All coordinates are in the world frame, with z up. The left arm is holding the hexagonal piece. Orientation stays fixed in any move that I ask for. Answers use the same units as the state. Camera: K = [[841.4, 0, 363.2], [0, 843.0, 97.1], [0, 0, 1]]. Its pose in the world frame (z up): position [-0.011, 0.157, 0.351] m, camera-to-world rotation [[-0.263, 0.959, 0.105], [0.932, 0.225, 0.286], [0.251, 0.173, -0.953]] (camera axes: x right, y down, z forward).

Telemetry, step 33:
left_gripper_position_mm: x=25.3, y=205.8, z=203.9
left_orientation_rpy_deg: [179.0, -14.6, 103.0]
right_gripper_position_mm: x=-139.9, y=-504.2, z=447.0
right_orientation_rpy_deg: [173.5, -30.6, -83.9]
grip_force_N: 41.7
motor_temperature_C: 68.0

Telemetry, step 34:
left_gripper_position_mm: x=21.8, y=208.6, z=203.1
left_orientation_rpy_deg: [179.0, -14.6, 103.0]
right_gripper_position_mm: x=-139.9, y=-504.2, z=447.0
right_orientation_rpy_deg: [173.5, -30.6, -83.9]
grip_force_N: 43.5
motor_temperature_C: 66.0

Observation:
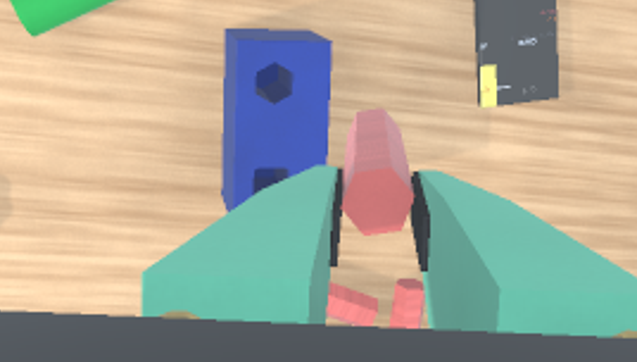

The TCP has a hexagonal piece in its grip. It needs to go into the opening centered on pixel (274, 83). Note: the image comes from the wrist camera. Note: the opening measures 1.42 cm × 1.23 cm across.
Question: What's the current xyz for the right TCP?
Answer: x=-139.9, y=-504.2, z=447.0

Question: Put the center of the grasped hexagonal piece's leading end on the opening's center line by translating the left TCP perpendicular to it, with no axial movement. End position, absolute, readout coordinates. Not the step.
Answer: x=23.9, y=193.9, z=203.1

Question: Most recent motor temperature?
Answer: 66.0 C
